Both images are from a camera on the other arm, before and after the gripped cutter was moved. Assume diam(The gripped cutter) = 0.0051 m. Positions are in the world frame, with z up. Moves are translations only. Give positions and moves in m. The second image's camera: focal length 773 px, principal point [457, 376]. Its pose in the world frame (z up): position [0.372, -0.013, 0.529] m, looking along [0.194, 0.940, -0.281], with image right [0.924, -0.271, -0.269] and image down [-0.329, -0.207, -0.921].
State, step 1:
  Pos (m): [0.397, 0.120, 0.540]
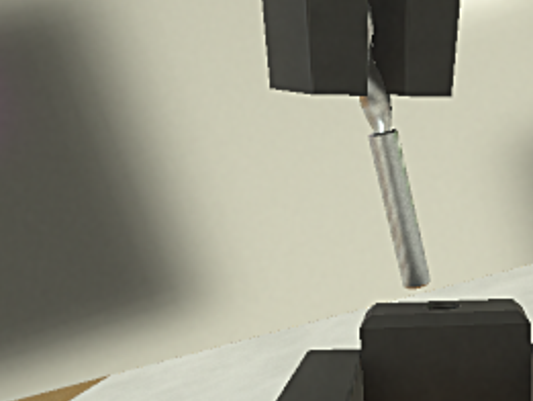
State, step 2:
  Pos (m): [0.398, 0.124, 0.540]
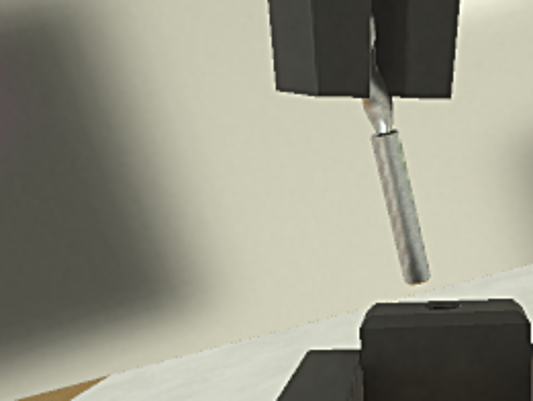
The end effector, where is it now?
[0.398, 0.124, 0.540]
